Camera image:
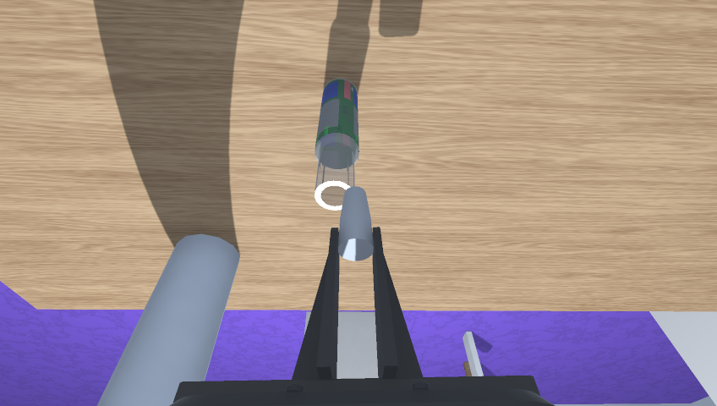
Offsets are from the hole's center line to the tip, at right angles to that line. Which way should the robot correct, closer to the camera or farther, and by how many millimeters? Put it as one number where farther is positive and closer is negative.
+11.6 mm
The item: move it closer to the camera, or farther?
Farther
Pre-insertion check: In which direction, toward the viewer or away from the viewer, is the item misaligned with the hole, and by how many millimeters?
Toward the viewer, 11.6 mm
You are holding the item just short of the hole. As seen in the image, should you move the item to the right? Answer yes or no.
No
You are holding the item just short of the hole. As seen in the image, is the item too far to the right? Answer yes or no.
Yes
